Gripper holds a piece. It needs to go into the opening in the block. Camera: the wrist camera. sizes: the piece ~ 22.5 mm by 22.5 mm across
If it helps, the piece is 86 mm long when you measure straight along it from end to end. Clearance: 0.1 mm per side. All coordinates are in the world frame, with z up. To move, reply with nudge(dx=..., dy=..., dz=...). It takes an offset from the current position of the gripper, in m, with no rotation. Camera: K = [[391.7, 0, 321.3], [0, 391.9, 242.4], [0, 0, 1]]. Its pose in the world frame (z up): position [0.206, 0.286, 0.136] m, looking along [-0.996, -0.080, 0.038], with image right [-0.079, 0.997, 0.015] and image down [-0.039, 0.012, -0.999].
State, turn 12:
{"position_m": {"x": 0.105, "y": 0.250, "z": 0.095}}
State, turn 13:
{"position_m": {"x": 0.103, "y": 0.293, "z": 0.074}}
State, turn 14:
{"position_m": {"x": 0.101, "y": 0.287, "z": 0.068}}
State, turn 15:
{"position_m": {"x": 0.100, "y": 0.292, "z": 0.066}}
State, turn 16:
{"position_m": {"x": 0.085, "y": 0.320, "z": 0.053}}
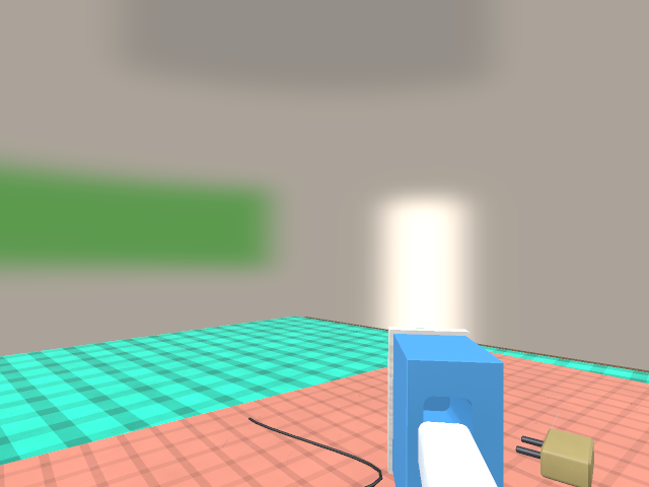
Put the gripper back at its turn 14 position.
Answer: nudge(dx=0.016, dy=-0.033, dz=0.015)
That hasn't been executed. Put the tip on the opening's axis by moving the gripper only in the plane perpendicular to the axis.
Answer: nudge(dx=0.000, dy=0.004, dz=0.007)
